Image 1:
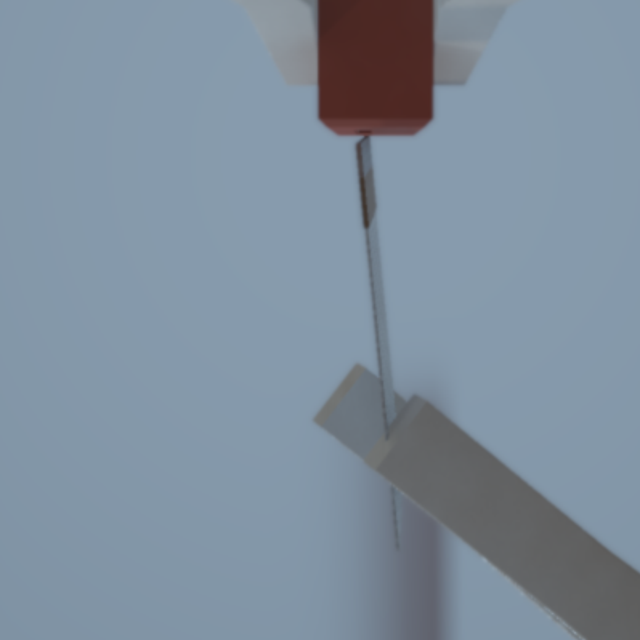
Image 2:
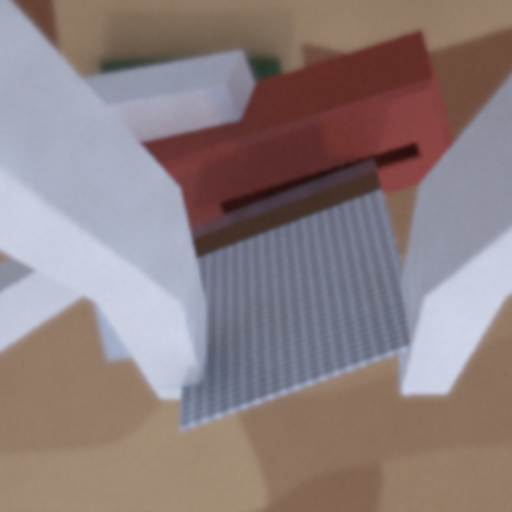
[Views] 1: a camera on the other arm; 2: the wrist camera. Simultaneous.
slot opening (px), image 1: [364, 132]
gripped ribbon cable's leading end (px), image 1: [363, 139]
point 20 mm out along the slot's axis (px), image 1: [364, 285]
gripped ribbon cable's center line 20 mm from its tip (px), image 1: [378, 294]
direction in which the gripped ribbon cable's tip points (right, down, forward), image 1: [-0.10, -0.99, -0.05]
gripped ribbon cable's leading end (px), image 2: [282, 196]
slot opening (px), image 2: [319, 180]
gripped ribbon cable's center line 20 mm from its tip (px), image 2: [288, 261]
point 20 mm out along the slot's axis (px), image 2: [324, 262]
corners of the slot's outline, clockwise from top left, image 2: [219, 203], [415, 143], [419, 156], [224, 216]
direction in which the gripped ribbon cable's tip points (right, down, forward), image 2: [-0.07, -0.51, 0.86]
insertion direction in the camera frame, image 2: [-0.04, -0.60, 0.80]
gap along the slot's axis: 1 mm
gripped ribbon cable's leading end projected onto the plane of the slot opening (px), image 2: [282, 192]
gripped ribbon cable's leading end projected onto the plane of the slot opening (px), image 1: [363, 131]

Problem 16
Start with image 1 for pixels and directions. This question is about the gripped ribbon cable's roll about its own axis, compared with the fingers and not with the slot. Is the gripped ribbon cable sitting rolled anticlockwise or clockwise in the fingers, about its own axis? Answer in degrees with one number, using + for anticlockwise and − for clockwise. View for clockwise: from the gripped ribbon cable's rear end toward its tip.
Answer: +20

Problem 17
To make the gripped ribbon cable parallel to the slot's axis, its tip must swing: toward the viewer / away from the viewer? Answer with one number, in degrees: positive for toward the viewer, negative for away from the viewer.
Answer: -3

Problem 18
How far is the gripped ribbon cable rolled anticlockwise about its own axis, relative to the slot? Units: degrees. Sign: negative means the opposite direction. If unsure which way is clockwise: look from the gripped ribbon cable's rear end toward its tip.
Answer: +2

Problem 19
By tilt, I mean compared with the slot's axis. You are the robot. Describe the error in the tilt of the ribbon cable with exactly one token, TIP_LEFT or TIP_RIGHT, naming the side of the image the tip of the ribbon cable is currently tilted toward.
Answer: TIP_LEFT

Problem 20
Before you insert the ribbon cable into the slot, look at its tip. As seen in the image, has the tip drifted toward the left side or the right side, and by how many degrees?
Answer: The left side, 6 degrees

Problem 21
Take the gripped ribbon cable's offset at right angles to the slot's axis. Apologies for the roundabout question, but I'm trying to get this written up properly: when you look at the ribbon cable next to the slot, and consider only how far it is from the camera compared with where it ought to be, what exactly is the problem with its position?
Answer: It's too close to the camera

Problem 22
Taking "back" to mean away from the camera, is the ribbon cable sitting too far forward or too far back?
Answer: too far forward

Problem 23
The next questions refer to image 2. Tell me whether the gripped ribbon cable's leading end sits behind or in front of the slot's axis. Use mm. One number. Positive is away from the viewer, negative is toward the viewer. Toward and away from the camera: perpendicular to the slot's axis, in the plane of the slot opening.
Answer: +1

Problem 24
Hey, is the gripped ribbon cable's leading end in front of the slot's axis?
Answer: no
